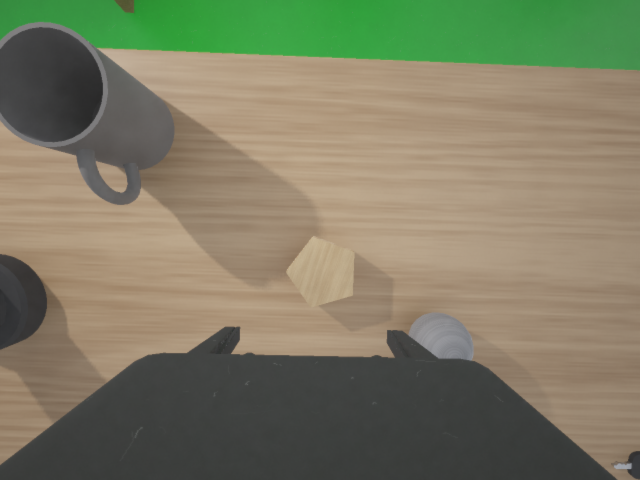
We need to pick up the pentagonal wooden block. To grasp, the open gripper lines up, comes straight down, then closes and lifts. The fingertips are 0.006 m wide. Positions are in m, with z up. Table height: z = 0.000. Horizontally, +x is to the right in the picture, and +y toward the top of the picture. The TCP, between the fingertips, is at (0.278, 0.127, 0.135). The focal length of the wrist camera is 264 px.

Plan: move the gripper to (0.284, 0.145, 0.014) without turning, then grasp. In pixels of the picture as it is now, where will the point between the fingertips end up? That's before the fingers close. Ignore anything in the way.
(321, 258)

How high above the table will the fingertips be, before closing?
0.014 m

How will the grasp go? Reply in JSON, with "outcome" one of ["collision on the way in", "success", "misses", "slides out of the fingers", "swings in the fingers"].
{"outcome": "success"}

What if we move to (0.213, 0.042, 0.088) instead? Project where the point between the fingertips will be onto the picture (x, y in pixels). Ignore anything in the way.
(216, 429)

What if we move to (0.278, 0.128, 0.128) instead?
(314, 325)

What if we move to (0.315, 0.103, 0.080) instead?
(368, 333)

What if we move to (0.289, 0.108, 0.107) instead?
(333, 346)

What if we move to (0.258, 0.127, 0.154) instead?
(262, 354)

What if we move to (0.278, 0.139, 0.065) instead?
(314, 277)

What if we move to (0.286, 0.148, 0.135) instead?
(330, 289)
